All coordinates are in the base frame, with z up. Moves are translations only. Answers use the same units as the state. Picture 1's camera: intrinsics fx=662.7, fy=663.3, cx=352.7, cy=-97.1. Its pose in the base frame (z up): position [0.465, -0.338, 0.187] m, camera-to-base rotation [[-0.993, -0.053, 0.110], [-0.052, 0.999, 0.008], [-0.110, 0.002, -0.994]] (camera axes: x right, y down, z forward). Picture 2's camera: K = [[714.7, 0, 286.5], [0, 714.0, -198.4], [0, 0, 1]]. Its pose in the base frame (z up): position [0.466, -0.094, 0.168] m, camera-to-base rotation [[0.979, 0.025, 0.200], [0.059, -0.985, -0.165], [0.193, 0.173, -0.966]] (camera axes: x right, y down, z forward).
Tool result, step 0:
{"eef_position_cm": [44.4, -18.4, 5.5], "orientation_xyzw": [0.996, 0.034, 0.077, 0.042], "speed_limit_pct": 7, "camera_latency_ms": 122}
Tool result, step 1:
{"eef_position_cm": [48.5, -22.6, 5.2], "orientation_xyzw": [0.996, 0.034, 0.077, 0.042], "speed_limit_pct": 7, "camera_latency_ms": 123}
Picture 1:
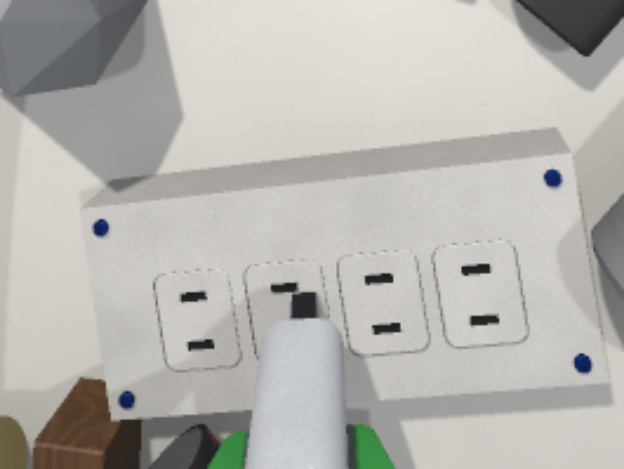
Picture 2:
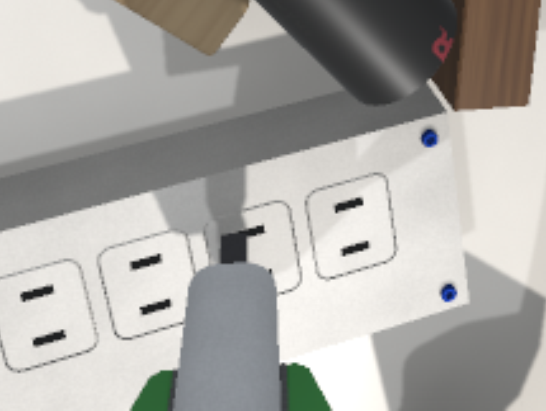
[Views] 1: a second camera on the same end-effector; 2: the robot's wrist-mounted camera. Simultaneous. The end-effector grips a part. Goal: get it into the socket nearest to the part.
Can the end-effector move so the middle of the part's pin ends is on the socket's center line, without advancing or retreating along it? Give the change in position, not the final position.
[0.5, 0.0, 0.0]
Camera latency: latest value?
123 ms
